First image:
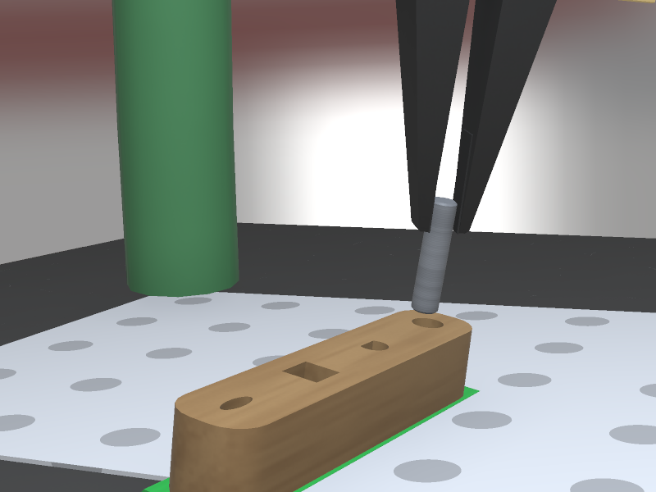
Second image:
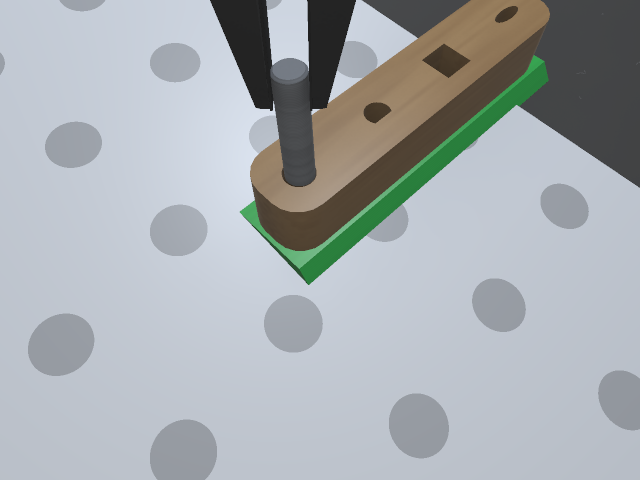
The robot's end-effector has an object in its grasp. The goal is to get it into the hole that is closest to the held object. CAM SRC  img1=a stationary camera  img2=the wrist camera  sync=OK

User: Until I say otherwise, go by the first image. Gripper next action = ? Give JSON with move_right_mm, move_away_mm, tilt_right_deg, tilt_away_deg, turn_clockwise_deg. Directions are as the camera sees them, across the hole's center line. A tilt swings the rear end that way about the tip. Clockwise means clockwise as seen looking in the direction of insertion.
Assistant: {"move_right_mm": 1.8, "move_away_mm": -3.5, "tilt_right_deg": -3, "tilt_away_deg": 3, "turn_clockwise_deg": 0}
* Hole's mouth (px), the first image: (427, 323)
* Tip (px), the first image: (424, 309)
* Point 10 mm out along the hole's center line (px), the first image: (431, 296)
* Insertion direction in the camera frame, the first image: [-0.10, 0.97, 0.24]
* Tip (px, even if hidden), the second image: (300, 175)
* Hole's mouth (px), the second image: (299, 172)
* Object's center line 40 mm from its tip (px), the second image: (289, 72)
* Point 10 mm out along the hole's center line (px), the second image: (297, 153)
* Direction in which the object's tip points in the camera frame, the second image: [0.04, 0.55, 0.83]
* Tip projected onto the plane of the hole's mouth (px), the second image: (300, 182)
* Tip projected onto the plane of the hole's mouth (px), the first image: (422, 319)

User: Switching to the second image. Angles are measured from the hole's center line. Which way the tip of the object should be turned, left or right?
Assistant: It should be turned to the left.

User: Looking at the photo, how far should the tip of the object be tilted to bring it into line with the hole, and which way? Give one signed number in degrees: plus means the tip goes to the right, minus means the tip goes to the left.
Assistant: -2°

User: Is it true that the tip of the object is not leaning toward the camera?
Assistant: No

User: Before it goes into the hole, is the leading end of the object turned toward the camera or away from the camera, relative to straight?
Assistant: toward

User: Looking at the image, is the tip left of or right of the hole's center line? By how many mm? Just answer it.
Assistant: Right, 0.3 mm

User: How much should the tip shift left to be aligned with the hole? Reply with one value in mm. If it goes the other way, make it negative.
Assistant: 0.3
